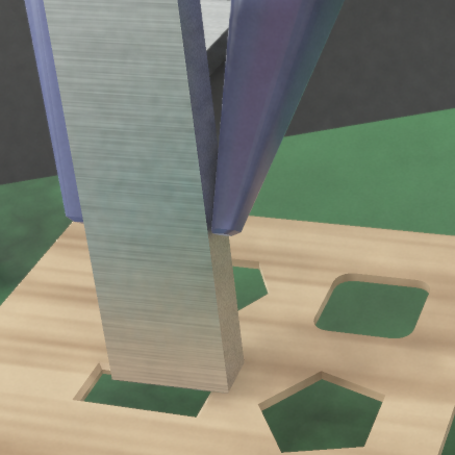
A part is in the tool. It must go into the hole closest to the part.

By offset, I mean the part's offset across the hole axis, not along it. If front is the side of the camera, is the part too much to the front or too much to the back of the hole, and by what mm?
Too much to the front, 2 mm.
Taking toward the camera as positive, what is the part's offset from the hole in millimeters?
2 mm
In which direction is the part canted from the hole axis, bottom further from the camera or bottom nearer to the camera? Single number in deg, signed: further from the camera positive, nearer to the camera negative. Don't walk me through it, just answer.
0
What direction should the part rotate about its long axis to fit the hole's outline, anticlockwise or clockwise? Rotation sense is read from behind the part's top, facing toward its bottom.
Clockwise
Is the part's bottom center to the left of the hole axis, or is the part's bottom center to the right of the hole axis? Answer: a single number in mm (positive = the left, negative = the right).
-6
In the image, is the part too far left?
No
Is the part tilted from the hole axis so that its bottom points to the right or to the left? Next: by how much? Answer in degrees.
0 degrees
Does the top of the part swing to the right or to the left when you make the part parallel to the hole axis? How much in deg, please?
0 degrees
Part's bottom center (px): (179, 376)
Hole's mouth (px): (147, 389)
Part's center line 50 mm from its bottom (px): (143, 137)
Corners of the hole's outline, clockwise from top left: (101, 365), (214, 380), (195, 413), (78, 397)
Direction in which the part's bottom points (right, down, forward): [0.06, 0.87, 0.49]
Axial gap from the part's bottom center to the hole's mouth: 3 mm
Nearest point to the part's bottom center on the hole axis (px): (145, 376)
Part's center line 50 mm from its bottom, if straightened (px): (141, 138)
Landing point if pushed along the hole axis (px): (181, 388)
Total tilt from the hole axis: 1 degree
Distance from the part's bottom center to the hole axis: 6 mm
